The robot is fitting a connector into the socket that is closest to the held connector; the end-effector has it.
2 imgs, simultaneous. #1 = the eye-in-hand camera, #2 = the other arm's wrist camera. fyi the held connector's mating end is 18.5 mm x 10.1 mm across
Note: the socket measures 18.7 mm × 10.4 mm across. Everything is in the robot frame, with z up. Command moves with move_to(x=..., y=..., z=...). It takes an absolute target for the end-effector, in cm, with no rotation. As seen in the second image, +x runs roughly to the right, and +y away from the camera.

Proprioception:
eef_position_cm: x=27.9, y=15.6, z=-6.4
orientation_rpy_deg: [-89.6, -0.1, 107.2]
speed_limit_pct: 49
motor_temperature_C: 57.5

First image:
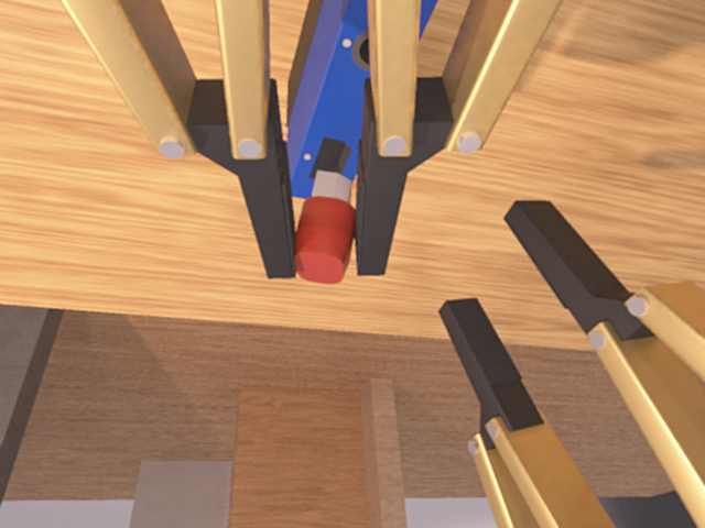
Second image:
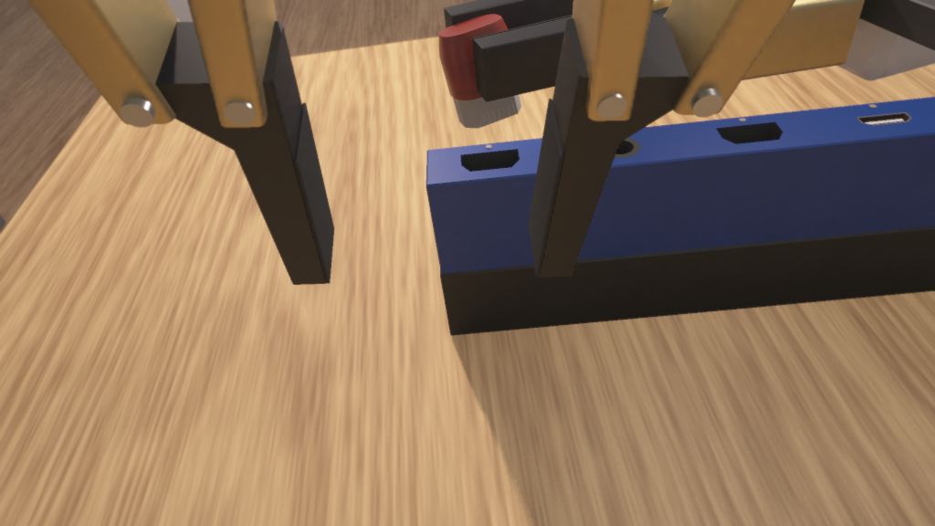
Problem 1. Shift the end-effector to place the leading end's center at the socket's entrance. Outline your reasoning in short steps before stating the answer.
Now at x=27.9, y=15.6, z=-6.4
Move by x=-0.2, y=0.0, z=-1.5
x: 27.9 - 0.2 = 27.7
y: 15.6 + 0.0 = 15.6
z: -6.4 - 1.5 = -7.9
Answer: move_to(x=27.7, y=15.6, z=-7.9)
